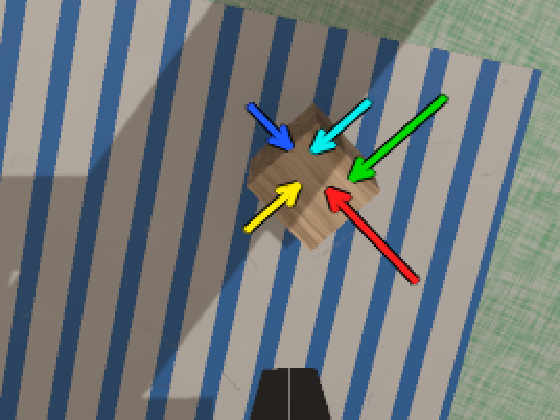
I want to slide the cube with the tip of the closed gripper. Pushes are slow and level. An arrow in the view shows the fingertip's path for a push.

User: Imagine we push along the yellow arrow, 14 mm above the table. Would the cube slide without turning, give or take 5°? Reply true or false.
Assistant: true
